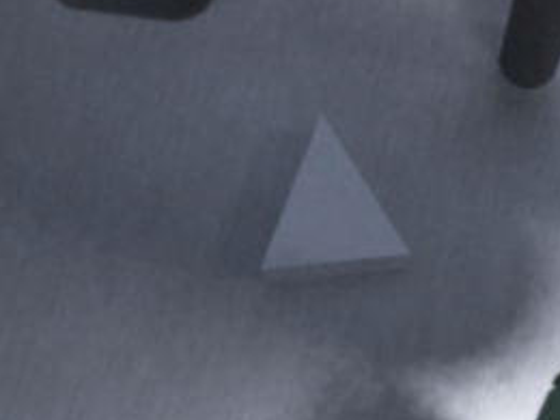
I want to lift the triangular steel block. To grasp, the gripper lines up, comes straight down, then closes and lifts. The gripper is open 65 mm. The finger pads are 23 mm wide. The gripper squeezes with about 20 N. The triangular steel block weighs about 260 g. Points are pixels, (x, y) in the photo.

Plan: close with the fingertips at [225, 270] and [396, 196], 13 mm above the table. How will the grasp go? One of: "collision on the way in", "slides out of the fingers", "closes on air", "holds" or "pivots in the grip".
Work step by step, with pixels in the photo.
Way in: clear.
The fingers overlap it by 12 mm from their tips.
Width at the pads: 45 mm
Once gripped, the pads press on it head-on.
Weight: about 260 g
Center of mass: [332, 219], 6 mm horizontally from the middle of where it's gripped
The pads can hold that.
Answer: holds
